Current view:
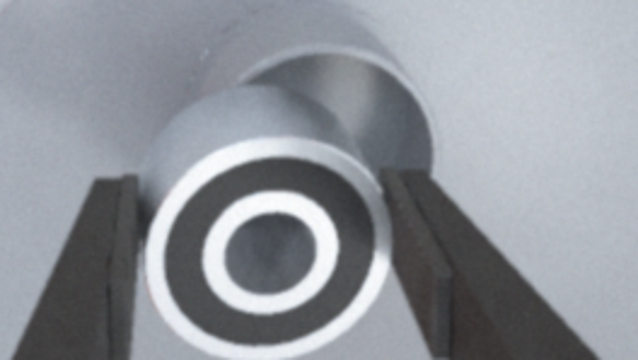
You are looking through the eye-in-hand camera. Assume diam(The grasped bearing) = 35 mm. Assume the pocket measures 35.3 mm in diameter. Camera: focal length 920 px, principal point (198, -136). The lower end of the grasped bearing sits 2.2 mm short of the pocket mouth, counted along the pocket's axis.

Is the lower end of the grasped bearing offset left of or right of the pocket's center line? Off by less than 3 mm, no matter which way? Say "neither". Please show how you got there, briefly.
Leading end at (250, 190), pocket at (322, 161)
Gap along the axis ≈ 2.2 mm
Pushed straight in, it lands at (249, 183)
Its miss has a component of 76.3 px left
Scale that way ≈ 6.42 px/mm
Offset = 76.3 / 6.42 = 11.9 mm
Answer: left
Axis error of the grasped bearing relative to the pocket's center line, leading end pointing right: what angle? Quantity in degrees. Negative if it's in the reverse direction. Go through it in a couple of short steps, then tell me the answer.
Leading end at (250, 190)
10 mm back along its center line: (263, 230)
If it were straight, that would be at (258, 224)
The difference has a component of 3.0 px right
At about 7.01 px/mm, that's 3.0 / 7.01 = 0.4 mm
Its rear end leans asin(0.4 / 10) = 2° that way, so its leading end points left
Answer: -2
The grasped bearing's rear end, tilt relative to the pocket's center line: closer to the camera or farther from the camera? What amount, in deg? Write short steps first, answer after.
Leading end at (250, 190)
10 mm back along its center line: (263, 230)
If it were straight, that would be at (258, 224)
The difference has a component of 6.6 px farther from the camera
At about 6.52 px/mm, that's 6.6 / 6.52 = 1.0 mm
Its rear end leans asin(1.0 / 10) = 6° that way, so its leading end points closer to the camera
Answer: farther, 6°
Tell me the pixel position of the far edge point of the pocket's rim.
(352, 260)
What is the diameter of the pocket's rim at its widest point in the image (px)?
226 px
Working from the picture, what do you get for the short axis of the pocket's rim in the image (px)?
210 px
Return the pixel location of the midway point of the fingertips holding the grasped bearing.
(259, 205)
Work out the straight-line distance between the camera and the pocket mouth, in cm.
15.2 cm
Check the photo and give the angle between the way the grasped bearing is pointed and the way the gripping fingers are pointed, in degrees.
9°
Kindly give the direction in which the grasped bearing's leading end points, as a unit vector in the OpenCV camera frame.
[-0.12, -0.22, 0.97]
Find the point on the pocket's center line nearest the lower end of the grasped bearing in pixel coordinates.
(325, 168)
